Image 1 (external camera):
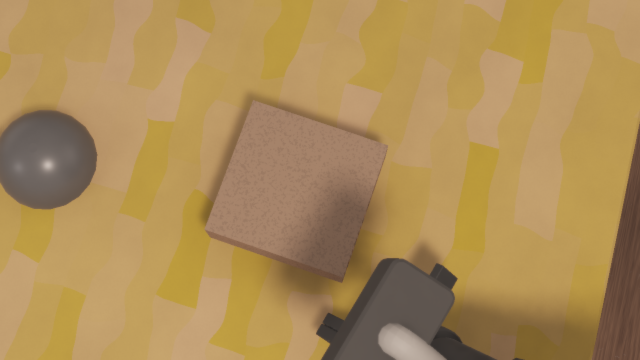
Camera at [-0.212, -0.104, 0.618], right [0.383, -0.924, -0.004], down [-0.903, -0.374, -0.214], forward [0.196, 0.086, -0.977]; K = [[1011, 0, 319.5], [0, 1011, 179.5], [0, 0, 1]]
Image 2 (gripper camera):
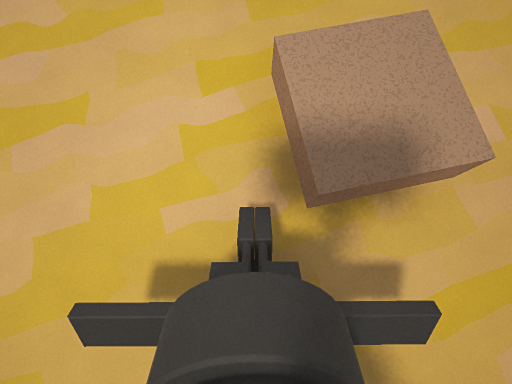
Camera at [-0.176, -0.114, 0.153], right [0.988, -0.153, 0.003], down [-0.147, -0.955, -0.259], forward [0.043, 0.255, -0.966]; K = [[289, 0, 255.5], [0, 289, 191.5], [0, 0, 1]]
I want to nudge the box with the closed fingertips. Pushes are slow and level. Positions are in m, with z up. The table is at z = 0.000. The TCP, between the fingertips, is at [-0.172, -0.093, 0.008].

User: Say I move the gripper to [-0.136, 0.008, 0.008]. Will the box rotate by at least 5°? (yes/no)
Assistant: yes

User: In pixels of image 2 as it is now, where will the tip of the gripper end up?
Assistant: [290, 49]

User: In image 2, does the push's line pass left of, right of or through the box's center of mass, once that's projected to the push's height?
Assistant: Left of it

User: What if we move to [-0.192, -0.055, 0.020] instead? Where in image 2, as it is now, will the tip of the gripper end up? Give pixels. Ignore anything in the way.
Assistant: [204, 151]
